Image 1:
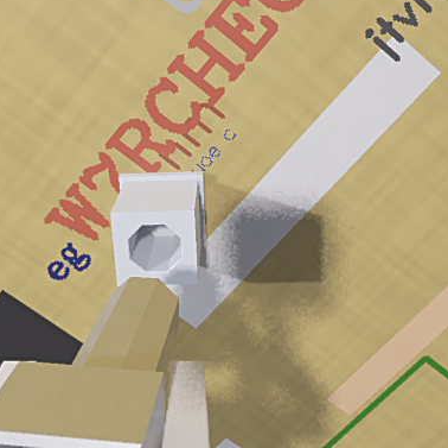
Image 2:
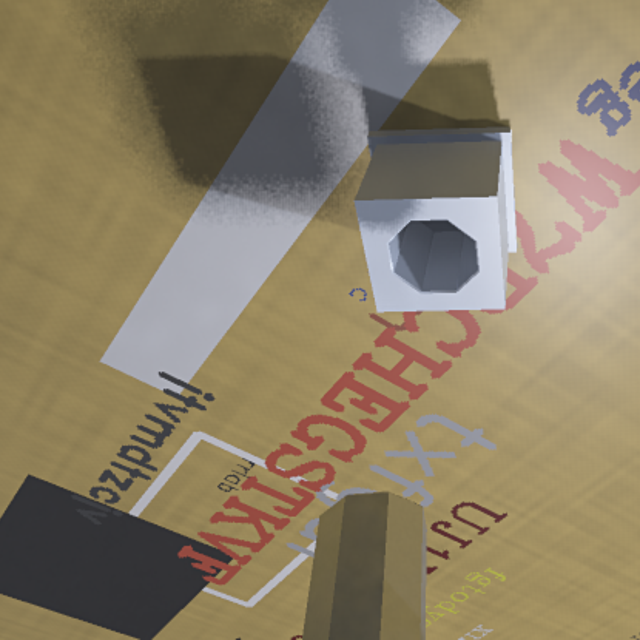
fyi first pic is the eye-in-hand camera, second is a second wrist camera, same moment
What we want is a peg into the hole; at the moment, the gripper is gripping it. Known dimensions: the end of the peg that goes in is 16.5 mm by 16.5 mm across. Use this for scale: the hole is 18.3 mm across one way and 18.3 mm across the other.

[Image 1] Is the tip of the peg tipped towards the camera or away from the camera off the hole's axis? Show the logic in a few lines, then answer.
Tip at (146, 307)
30 mm back along its center line: (105, 403)
If it were straight, that would be at (122, 413)
The difference has a component of 5.4 px towards the camera
At about 4.41 px/mm, that's 5.4 / 4.41 = 1.2 mm
Its tail end leans asin(1.2 / 30) = 2° that way, so its tip points away from the camera
So: Away
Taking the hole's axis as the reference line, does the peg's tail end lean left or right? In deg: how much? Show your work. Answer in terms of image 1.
Tip at (146, 307)
30 mm back along its center line: (105, 403)
If it were straight, that would be at (122, 413)
The difference has a component of 18.9 px left
At about 5.44 px/mm, that's 18.9 / 5.44 = 3.5 mm
Its tail end leans asin(3.5 / 30) = 7° that way, so its tip points right
So: 7 degrees left
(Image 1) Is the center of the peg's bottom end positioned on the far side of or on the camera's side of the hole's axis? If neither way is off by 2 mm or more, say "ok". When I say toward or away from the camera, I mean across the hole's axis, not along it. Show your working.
Image 1: tip at (146, 307), hole at (155, 249)
Image 2: tip at (374, 518), hole at (433, 257)
Let g be the gap along the axis, d the offset away from image 1's camera, and s the offset to the right in image 1
s ≈ 1.2 mm
In image 1 it looks 13.5 mm out along the axis: 0.53 g + 0.85 d - 0.01 s = 13.5
In image 2 it looks 44.4 mm out along the axis: 0.58 g - 0.81 d + 0.01 s = 44.4
Solving: g = 52.8 mm, d = -17.0 mm
So: Camera's side
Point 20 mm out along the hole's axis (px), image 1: (146, 284)
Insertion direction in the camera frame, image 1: [0.00, -0.25, 0.97]
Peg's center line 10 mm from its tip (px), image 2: (370, 576)
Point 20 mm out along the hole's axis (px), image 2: (421, 317)
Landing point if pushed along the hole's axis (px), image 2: (417, 317)
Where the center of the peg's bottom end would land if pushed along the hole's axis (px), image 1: (168, 206)
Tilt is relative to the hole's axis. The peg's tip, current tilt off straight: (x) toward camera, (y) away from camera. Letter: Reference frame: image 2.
x
